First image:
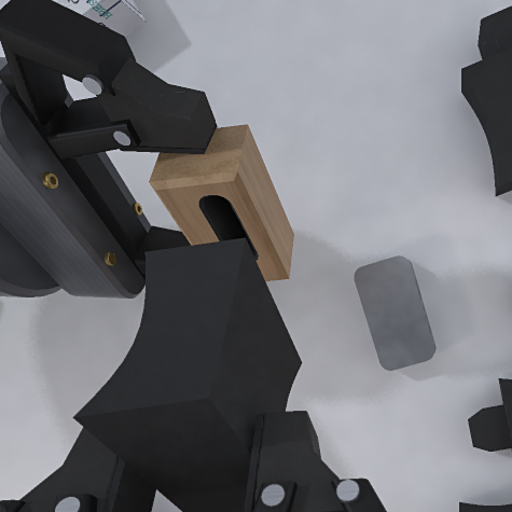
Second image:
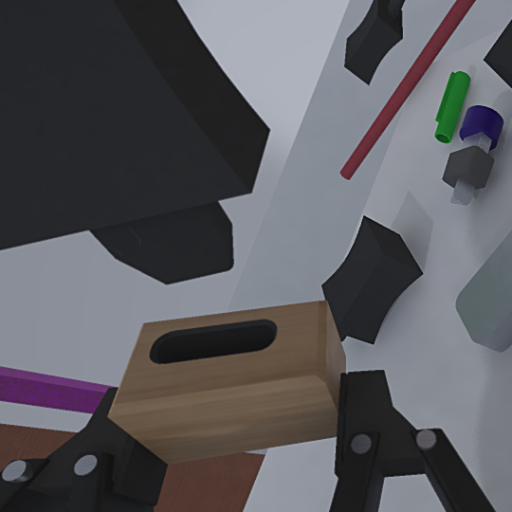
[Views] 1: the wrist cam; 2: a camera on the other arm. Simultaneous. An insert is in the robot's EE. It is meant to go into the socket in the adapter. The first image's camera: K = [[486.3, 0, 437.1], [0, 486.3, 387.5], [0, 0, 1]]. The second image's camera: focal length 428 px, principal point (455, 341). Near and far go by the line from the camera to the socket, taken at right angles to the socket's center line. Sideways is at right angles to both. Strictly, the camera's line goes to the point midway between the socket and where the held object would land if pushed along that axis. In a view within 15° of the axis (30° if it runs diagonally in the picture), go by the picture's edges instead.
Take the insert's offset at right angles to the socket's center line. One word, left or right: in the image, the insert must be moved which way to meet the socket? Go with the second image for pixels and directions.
left

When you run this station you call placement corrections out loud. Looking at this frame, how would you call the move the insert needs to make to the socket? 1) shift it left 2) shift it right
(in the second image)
1

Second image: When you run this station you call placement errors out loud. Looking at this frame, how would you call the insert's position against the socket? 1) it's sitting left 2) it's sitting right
2

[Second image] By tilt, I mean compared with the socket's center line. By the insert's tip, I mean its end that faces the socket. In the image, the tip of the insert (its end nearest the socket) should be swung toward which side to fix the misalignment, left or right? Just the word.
left

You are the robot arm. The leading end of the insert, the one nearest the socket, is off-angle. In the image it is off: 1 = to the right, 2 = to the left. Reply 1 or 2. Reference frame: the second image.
1

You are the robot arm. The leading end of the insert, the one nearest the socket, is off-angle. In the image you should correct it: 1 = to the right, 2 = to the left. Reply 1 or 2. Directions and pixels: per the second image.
2

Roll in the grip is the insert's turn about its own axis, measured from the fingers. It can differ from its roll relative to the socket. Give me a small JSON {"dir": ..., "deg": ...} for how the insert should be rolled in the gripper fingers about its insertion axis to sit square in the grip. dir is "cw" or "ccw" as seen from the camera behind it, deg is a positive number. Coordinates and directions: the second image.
{"dir": "cw", "deg": 6}

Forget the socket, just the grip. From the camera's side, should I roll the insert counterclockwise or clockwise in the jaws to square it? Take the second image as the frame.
clockwise

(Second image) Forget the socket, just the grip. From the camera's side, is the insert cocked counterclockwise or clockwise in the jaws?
counterclockwise

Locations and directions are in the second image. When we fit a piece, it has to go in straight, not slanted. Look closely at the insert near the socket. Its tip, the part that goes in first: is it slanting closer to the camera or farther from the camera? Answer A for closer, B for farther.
A

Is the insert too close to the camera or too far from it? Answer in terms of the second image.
Too far
